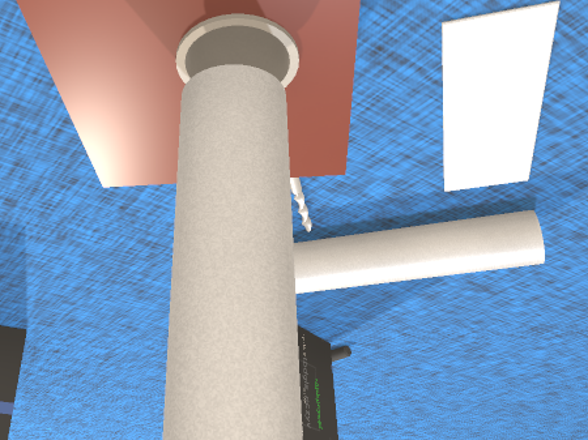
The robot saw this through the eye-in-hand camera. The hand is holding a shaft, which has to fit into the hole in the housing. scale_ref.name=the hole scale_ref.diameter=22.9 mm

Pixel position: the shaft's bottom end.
(233, 98)

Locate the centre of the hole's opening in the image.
(237, 64)

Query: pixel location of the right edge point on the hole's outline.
(289, 63)

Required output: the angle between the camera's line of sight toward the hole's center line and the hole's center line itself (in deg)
46.9

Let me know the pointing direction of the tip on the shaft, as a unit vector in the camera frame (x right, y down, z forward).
[0.00, -0.85, 0.53]

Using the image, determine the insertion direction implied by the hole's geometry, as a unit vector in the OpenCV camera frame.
[0.00, -0.83, 0.56]

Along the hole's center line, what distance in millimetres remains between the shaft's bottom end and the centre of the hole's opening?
9.2 mm

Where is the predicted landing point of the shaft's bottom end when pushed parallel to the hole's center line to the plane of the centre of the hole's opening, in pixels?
(233, 66)

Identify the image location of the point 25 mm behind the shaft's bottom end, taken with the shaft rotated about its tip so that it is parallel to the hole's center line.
(234, 199)

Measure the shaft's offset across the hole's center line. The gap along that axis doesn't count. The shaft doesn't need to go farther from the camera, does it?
No, it doesn't.

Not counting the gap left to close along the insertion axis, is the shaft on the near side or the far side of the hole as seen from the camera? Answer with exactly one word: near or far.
far

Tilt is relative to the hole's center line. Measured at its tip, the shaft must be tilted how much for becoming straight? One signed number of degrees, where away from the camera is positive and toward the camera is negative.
+2.4°

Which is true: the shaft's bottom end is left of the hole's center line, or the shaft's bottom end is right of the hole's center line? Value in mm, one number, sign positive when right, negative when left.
-0.8

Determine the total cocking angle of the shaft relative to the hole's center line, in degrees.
2.4
